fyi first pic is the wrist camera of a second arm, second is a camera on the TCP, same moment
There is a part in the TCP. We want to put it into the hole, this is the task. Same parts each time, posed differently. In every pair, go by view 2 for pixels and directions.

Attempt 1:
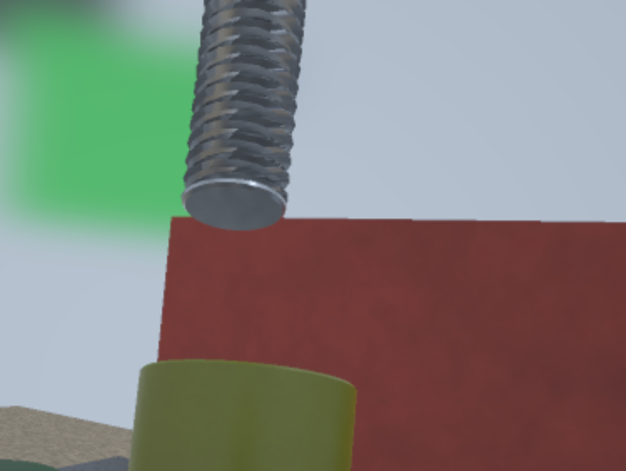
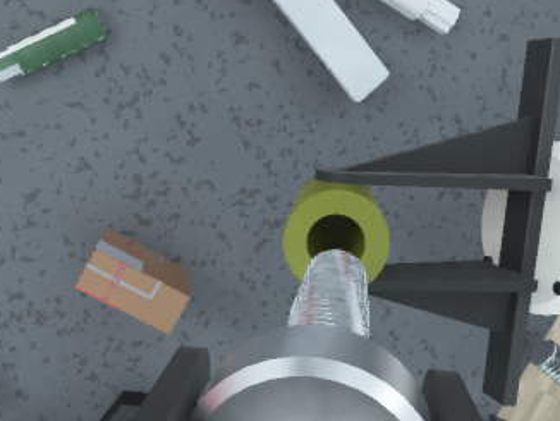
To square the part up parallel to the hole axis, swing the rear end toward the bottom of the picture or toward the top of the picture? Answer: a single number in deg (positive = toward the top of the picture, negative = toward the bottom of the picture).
0
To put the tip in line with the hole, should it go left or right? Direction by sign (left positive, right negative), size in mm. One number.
0
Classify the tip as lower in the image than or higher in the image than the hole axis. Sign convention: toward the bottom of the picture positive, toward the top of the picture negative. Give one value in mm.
4
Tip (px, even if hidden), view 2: (335, 278)
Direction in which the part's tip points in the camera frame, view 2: [0.14, -0.18, 0.97]

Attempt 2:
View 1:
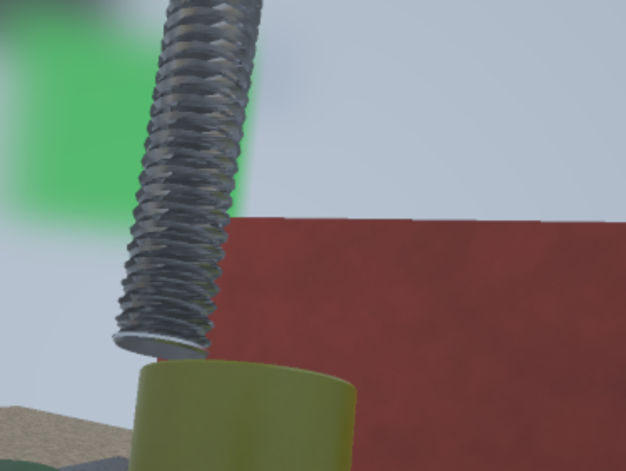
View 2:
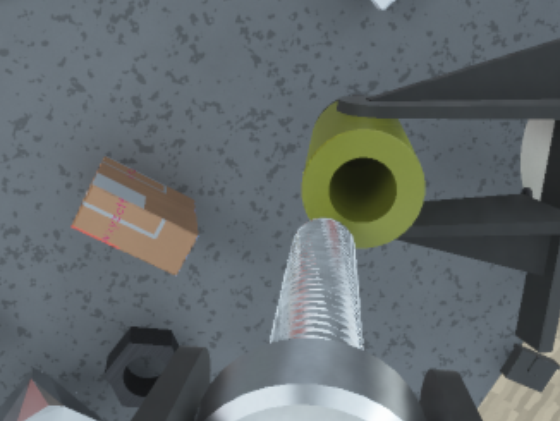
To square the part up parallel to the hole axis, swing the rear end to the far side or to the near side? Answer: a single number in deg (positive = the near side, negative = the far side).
-3
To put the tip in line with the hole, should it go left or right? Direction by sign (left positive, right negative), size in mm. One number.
-10
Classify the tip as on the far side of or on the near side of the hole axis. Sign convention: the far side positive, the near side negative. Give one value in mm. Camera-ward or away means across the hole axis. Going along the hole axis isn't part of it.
13
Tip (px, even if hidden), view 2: (323, 246)
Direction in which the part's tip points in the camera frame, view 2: [0.10, -0.29, 0.95]

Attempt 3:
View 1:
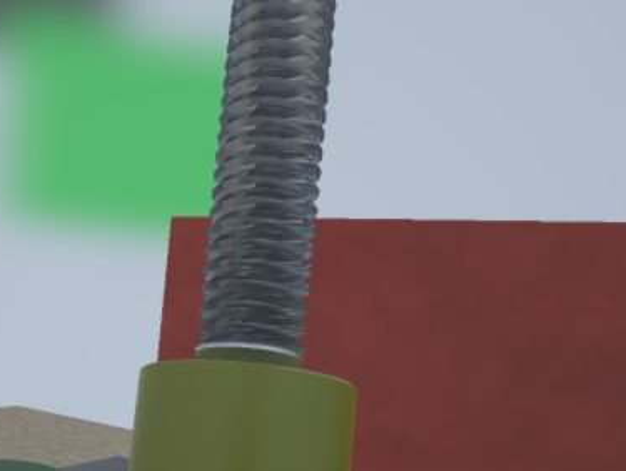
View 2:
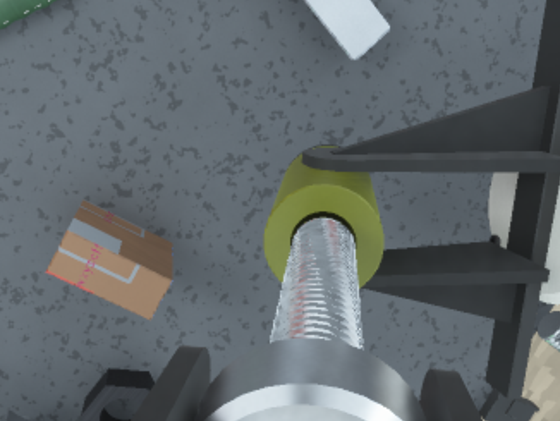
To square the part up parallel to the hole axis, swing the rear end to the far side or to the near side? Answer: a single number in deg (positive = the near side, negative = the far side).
0
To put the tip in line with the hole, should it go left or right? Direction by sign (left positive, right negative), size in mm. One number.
0
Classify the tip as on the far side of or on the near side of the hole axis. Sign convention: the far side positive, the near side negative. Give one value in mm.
0
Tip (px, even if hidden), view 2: (323, 246)
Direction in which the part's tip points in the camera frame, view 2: [0.10, -0.29, 0.95]

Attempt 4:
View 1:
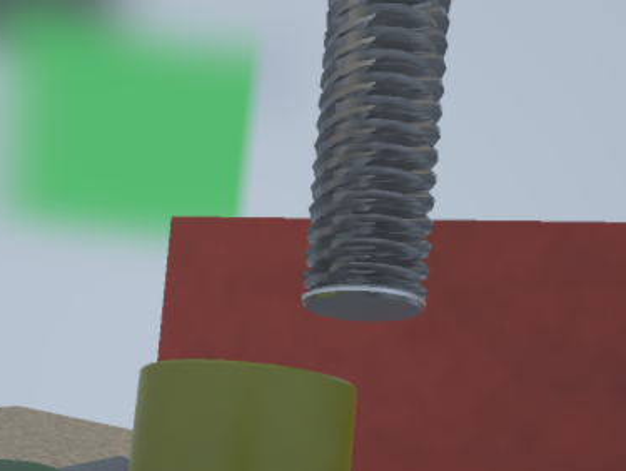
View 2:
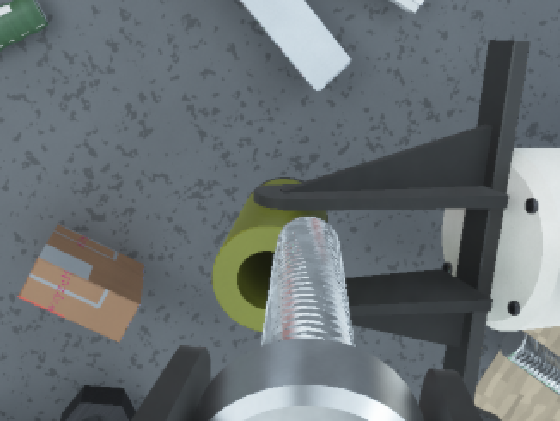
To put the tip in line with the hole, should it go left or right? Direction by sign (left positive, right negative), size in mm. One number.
8
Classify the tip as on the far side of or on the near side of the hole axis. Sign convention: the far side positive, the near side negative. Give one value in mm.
-15
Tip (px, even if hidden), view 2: (307, 245)
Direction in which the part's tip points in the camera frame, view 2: [0.06, -0.29, 0.96]

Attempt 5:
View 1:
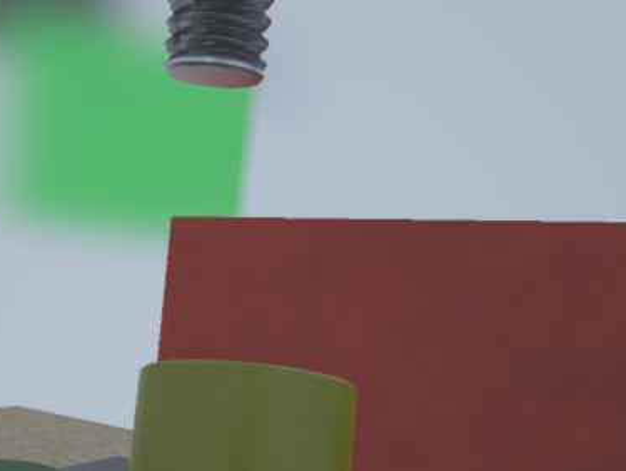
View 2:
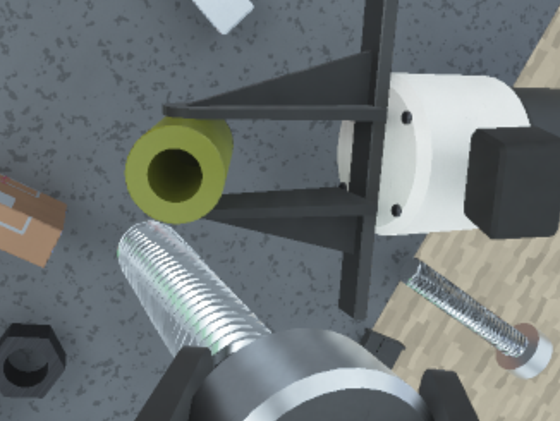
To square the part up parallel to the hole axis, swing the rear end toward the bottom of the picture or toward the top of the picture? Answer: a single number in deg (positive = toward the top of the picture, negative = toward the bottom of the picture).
0
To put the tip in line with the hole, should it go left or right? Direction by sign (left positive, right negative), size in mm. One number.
-1
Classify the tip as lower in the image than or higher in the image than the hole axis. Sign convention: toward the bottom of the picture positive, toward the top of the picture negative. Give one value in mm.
9
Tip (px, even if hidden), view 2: (148, 250)
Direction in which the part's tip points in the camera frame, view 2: [-0.36, -0.27, 0.90]

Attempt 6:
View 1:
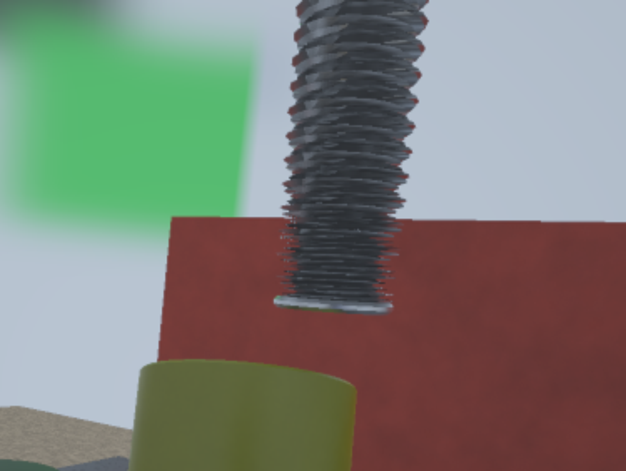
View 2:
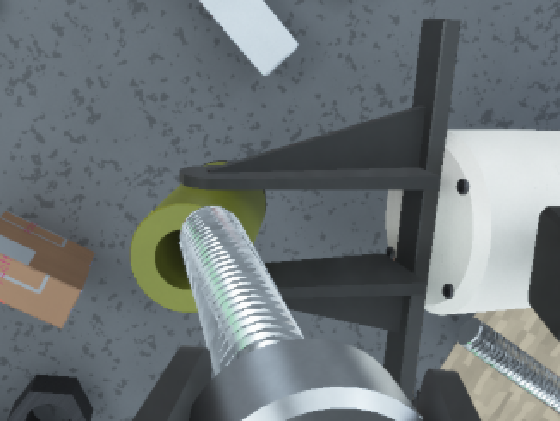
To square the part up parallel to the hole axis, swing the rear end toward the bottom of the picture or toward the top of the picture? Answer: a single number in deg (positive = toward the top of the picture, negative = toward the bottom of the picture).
2
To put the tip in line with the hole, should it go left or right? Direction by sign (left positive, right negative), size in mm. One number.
9
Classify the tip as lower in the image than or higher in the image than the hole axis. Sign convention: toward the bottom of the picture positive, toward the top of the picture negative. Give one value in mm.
-10
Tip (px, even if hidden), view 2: (210, 235)
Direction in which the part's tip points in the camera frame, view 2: [-0.20, -0.32, 0.93]
